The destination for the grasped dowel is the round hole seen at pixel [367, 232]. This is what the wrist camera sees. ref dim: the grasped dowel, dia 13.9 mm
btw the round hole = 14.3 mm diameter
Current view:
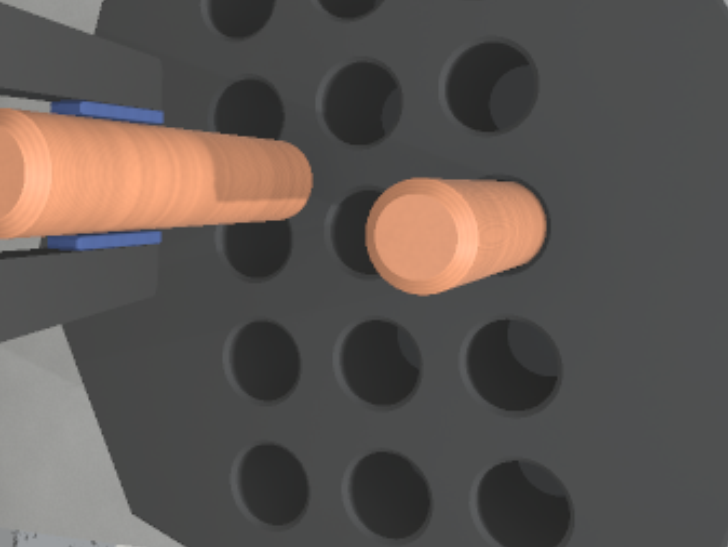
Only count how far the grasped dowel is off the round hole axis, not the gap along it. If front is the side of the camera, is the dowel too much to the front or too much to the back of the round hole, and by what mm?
Too much to the back, 15.1 mm.

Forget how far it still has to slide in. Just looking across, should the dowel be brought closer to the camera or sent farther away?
closer

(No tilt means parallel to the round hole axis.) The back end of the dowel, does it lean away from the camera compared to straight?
No

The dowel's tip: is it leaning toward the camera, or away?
away

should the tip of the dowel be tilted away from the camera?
no

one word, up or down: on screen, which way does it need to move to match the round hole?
down
